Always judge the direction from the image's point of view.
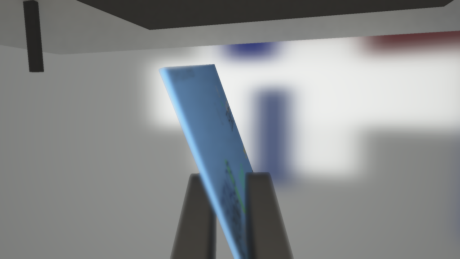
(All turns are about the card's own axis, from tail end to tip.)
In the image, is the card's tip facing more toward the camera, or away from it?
Away
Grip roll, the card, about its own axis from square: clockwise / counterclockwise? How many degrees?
19° counterclockwise
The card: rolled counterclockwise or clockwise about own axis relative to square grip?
Counterclockwise
